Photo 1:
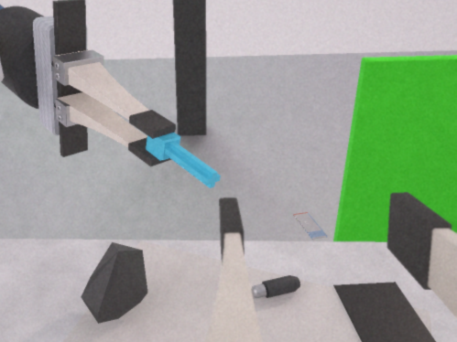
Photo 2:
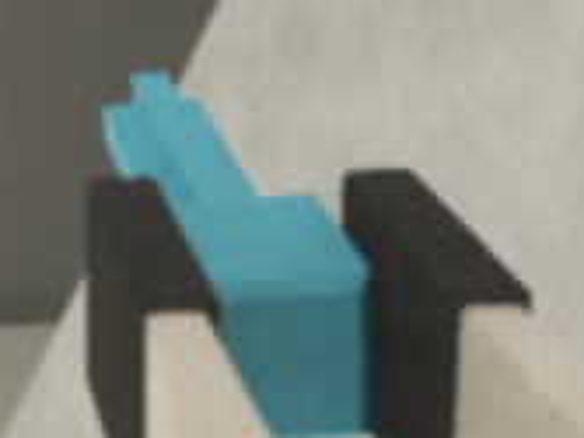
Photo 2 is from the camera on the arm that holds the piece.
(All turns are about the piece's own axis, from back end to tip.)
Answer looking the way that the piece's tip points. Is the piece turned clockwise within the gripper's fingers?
no
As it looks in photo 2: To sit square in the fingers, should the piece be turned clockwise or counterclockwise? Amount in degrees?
clockwise, 3°
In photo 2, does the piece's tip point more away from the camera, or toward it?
away
